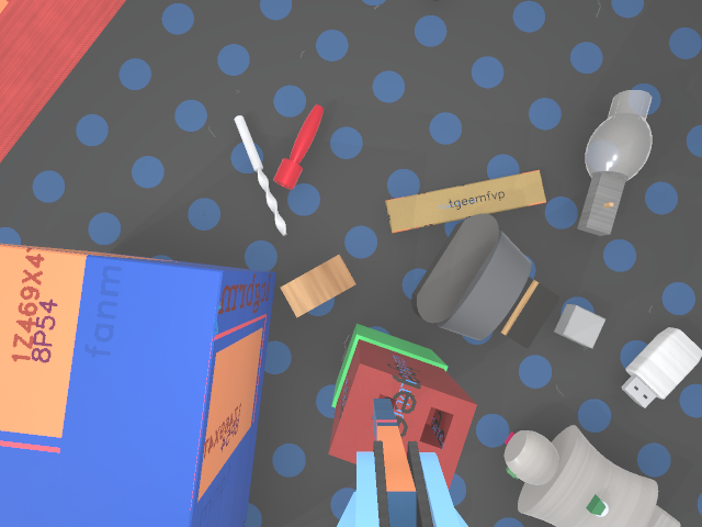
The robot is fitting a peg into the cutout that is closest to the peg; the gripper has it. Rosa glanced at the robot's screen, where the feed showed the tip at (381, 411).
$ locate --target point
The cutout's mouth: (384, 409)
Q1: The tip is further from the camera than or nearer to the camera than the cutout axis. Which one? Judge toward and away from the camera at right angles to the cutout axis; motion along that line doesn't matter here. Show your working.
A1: Tip at (381, 411), cutout at (384, 409)
Gap along the axis ≈ 5.4 mm
Pushed straight in, it lands at (380, 405)
Its miss has a component of 4.8 px nearer to the camera
Scale that way ≈ 3.27 px/mm
Offset = 4.8 / 3.27 = 1.5 mm
Final answer: Nearer
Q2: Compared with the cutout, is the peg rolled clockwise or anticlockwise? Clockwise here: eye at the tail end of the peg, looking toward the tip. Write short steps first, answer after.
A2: Across its tip, its midline runs from (373, 411) to (390, 411)
Matched to the cutout, that would run from (373, 408) to (389, 414)
So it's rolled about 19° anticlockwise
Final answer: Anticlockwise
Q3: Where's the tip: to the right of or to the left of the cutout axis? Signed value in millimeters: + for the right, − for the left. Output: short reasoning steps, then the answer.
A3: Tip at (381, 411), cutout at (384, 409)
Gap along the axis ≈ 5.4 mm
Pushed straight in, it lands at (380, 405)
Its miss has a component of 2.9 px to the left
Scale that way ≈ 3.23 px/mm
Offset = 2.9 / 3.23 = 0.9 mm
Final answer: -0.9
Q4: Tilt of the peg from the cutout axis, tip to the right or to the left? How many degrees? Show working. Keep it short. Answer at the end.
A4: Tip at (381, 411)
30 mm back along its center line: (392, 465)
If it were straight, that would be at (391, 463)
The difference has a component of 0.4 px to the right
At about 4.68 px/mm, that's 0.4 / 4.68 = 0.1 mm
Its tail end leans asin(0.1 / 30) = 0° that way
Final answer: 0°
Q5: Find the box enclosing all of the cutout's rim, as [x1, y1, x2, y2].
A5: [372, 394, 396, 424]
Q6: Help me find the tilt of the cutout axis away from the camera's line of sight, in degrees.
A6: 20°
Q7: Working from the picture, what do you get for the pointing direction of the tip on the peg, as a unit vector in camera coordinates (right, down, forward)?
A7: [0.00, 0.02, 1.00]
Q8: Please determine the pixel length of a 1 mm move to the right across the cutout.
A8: 3.2
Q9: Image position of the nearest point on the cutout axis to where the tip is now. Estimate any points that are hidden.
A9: (385, 416)
